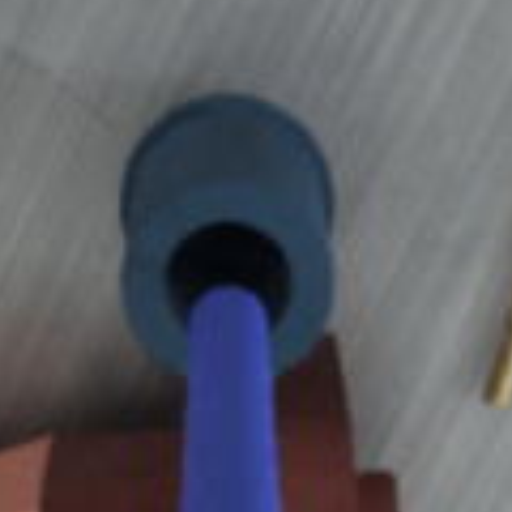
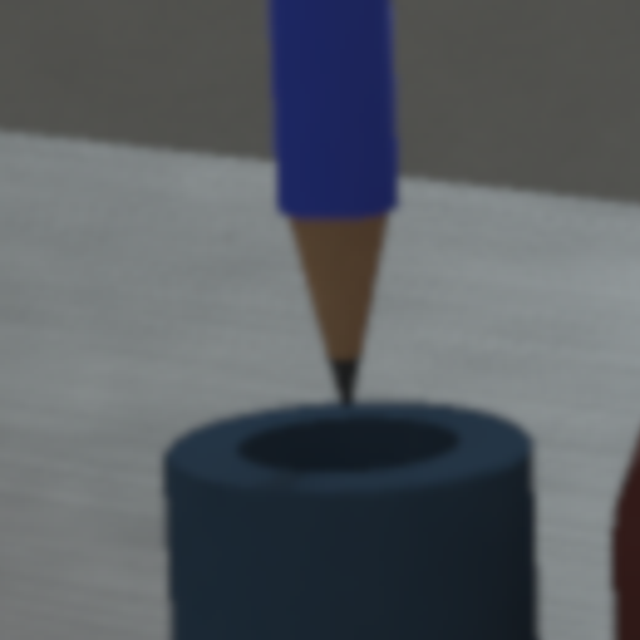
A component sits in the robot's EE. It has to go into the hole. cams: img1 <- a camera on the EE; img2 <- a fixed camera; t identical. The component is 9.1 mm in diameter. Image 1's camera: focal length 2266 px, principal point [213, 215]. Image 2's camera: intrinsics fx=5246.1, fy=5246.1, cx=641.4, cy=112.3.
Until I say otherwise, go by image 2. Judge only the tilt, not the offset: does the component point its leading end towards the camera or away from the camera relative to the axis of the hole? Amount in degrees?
0°

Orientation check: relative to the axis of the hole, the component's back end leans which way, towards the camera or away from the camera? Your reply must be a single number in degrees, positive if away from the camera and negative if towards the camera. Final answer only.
0

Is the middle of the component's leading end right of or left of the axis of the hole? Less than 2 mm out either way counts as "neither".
neither

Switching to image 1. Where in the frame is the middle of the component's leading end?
[228, 290]

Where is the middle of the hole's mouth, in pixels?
[228, 283]

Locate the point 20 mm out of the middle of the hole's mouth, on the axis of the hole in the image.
[228, 327]

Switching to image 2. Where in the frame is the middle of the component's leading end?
[346, 403]

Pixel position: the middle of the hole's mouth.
[348, 444]

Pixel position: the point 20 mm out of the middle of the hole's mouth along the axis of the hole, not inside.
[337, 182]

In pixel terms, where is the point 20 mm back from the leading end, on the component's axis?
[335, 141]

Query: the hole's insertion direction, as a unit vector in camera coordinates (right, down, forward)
[0.03, 0.98, 0.19]

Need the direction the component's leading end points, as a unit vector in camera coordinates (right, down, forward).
[0.03, 0.98, 0.19]

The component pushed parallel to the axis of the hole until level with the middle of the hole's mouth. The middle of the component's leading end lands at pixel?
[348, 444]

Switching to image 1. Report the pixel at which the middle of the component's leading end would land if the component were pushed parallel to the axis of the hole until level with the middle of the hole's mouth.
[228, 283]
